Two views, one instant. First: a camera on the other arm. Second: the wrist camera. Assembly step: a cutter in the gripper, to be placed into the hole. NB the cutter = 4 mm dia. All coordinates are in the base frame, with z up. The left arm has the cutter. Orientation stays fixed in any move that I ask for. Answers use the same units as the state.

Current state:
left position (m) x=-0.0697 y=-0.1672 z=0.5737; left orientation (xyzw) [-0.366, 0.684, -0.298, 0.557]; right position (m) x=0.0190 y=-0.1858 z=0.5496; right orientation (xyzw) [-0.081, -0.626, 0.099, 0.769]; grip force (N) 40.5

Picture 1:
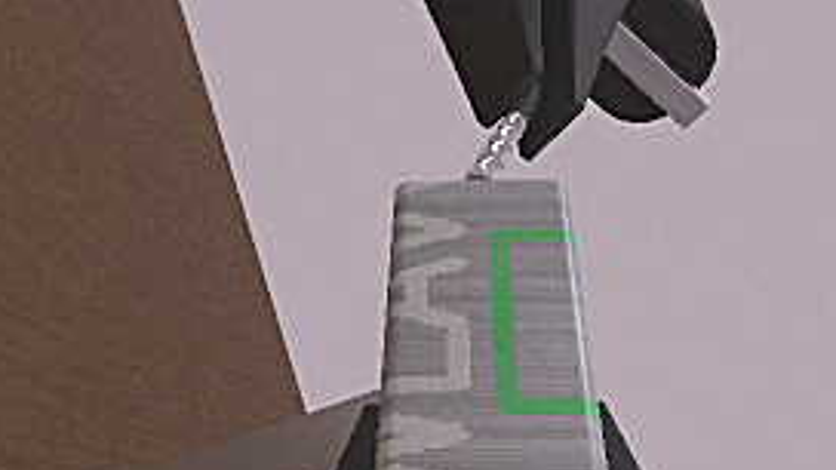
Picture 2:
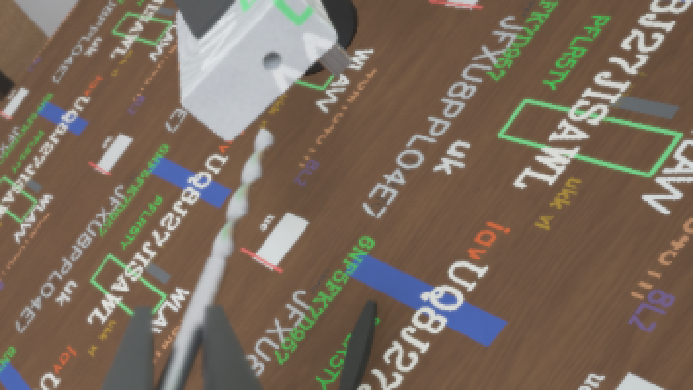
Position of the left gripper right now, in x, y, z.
x=-0.0697 y=-0.1672 z=0.5737
